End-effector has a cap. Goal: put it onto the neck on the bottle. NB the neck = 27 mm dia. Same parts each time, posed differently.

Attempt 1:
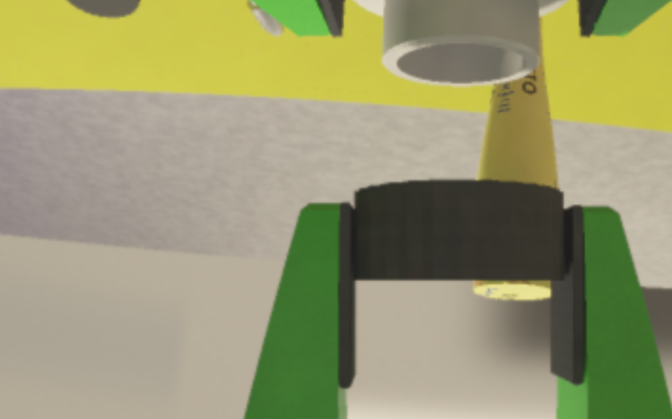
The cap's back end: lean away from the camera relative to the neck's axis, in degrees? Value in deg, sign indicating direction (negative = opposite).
0.0
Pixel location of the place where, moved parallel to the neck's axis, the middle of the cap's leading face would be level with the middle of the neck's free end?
[458, 61]

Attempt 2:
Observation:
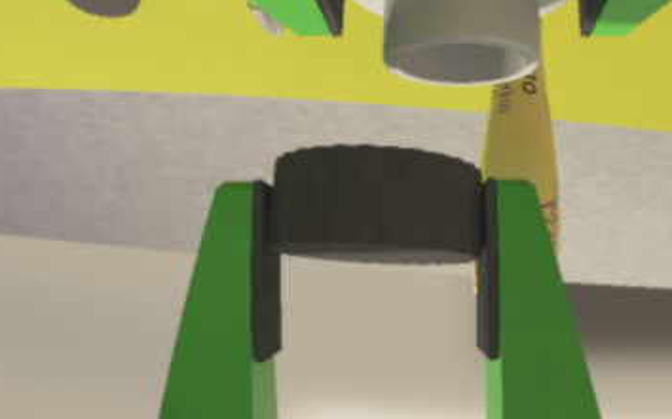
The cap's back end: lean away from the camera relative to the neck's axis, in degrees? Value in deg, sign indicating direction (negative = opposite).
-3.2
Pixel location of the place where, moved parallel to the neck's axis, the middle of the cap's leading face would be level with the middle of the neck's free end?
[380, 61]

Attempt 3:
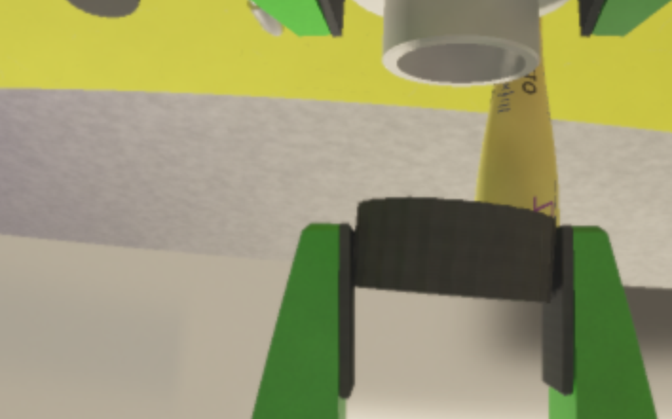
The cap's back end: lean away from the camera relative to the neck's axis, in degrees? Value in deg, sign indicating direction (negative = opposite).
-1.7
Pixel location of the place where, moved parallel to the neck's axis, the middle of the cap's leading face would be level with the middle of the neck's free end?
[457, 71]

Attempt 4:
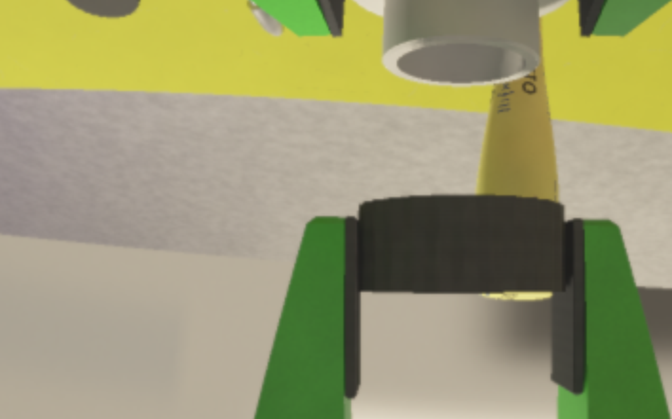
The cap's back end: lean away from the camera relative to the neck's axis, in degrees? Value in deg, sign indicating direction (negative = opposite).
0.0
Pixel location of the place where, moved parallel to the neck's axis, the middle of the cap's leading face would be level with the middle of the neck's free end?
[461, 65]

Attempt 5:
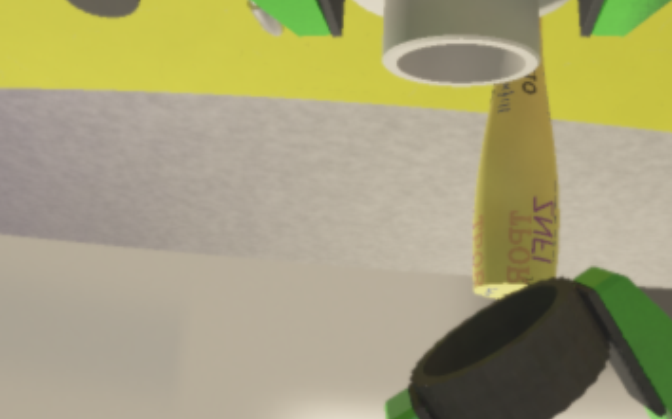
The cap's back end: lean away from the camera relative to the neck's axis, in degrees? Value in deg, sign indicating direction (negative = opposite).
12.9
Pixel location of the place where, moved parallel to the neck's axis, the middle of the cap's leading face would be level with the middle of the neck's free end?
[488, 81]

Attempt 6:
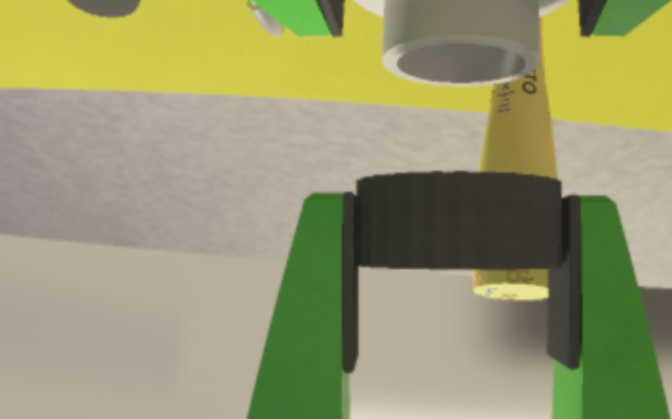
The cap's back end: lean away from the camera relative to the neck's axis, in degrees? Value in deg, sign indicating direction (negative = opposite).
2.9
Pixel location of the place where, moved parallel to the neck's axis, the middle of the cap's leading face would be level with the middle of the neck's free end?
[458, 64]

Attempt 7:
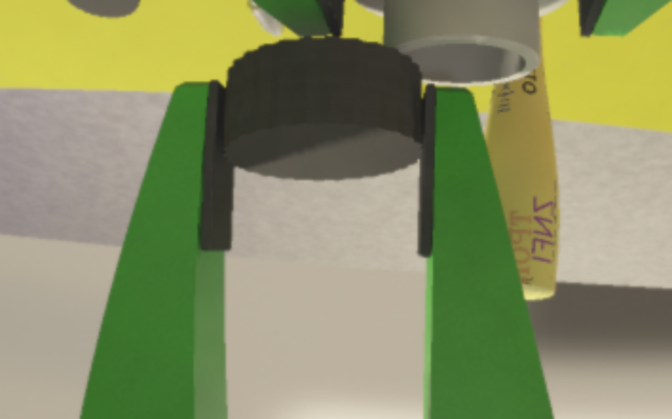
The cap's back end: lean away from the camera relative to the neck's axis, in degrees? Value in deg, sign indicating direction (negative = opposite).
-6.0
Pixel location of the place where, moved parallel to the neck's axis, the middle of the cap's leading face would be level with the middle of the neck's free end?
[324, 67]

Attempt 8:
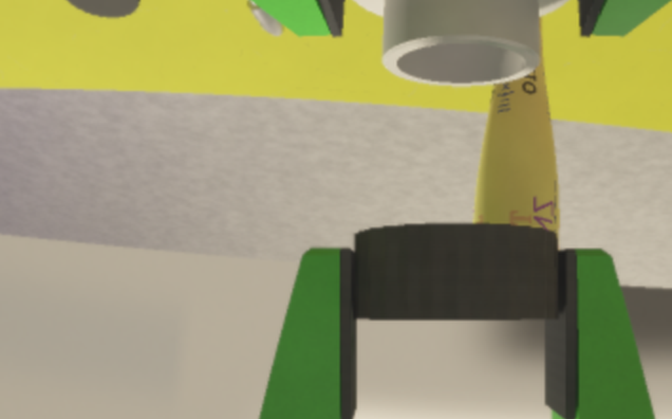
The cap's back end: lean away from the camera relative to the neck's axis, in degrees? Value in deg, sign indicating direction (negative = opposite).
-2.9
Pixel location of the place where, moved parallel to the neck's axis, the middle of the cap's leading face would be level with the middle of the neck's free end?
[455, 68]
